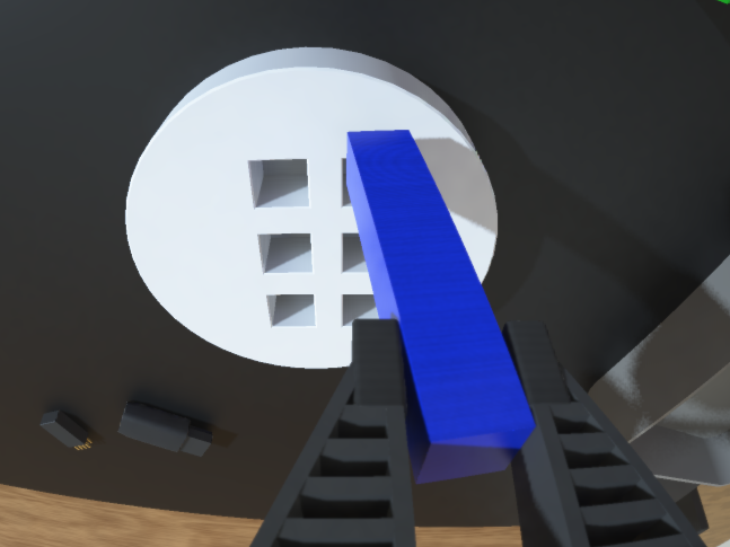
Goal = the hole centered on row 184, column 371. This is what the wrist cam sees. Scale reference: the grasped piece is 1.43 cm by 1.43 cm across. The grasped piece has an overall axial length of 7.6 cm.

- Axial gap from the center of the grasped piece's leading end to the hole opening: 9.6 mm
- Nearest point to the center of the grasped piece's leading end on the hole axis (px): [373, 203]
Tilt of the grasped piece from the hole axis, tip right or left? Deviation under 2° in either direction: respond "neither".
Left
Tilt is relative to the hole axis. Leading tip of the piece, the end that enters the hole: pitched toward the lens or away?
Toward the lens
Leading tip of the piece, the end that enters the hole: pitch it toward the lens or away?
Away
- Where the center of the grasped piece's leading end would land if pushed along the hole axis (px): [374, 139]
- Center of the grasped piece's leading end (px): [376, 156]
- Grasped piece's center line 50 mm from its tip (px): [430, 314]
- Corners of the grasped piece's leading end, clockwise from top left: [346, 131], [409, 129], [403, 179], [346, 182]
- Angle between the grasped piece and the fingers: 8°
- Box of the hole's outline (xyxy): [343, 159, 401, 207]
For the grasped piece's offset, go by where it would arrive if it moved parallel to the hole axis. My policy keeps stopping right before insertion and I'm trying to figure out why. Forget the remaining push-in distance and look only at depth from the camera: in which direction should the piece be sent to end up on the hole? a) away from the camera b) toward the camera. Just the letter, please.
a
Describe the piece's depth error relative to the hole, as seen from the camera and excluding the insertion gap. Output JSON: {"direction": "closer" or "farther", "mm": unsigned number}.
{"direction": "closer", "mm": 13.2}
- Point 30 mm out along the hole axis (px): [377, 252]
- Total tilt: 8°
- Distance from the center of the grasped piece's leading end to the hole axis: 13.3 mm
